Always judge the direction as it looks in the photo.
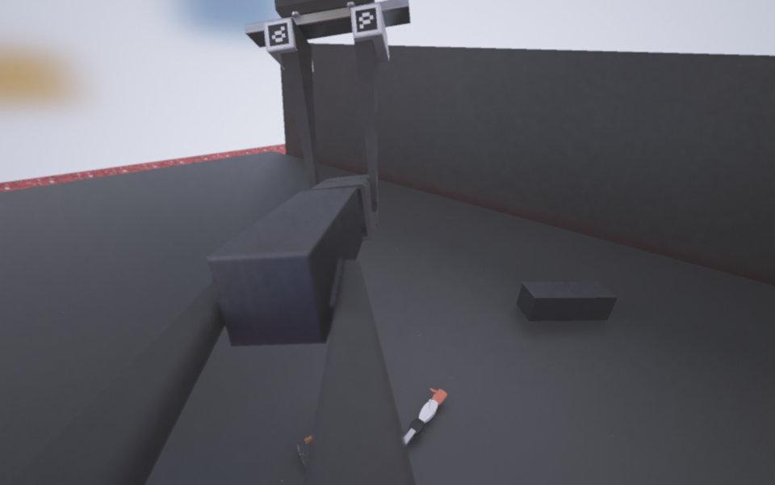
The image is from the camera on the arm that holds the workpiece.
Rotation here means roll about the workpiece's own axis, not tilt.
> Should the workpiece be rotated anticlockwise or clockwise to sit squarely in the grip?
clockwise
